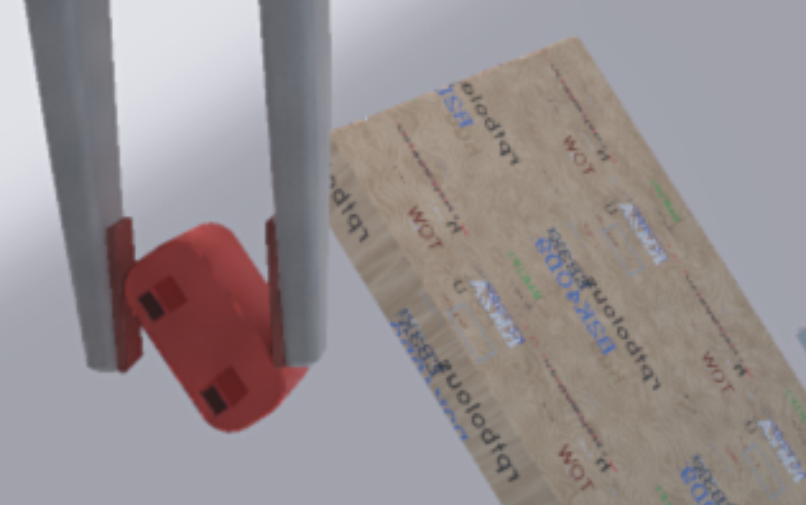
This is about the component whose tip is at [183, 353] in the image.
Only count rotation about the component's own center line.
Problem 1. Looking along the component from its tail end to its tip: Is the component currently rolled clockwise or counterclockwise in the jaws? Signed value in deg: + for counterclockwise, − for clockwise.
-31.1
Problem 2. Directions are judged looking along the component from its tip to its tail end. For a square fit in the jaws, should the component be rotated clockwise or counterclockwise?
Clockwise
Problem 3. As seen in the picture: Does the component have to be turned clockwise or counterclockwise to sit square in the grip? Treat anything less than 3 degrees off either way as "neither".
Clockwise
